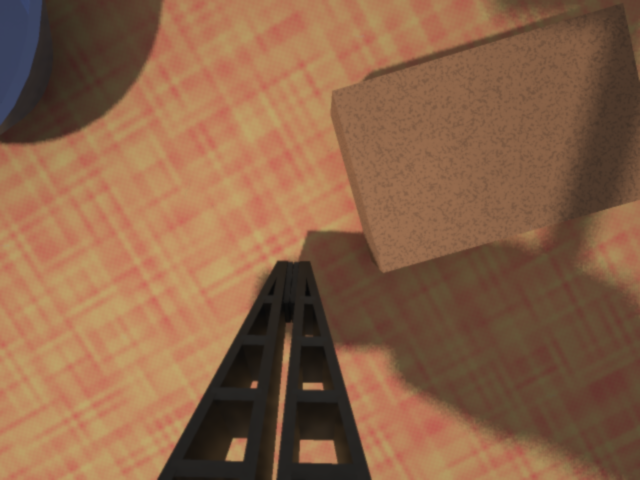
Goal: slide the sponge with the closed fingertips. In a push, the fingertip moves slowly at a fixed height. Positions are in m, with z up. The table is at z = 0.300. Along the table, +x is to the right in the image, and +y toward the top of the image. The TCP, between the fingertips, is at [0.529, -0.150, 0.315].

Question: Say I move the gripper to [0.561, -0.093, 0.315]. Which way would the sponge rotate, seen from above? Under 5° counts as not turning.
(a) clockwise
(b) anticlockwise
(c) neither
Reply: a
